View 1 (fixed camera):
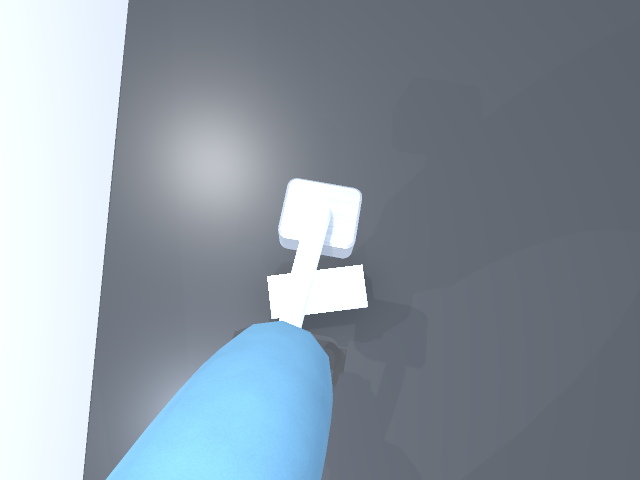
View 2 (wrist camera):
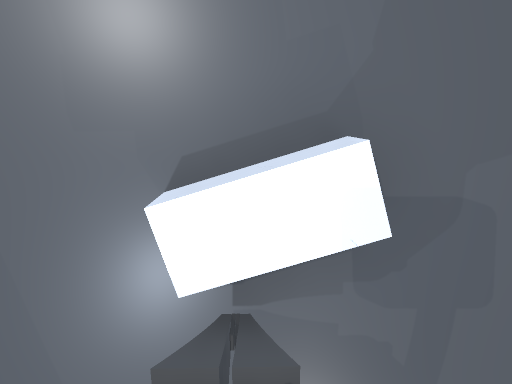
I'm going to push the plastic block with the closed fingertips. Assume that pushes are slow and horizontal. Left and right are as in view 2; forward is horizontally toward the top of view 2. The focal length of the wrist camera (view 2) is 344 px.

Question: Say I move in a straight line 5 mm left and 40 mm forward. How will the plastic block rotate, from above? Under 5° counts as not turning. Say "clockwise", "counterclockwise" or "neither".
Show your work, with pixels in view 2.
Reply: The push goes from (236, 320) to (223, 239).
In view 2, it goes mostly up.
The center of mass is at (267, 212).
The push's line passes left of the center of mass.
Pushing up, left of the center of mass, turns it clockwise.
Answer: clockwise
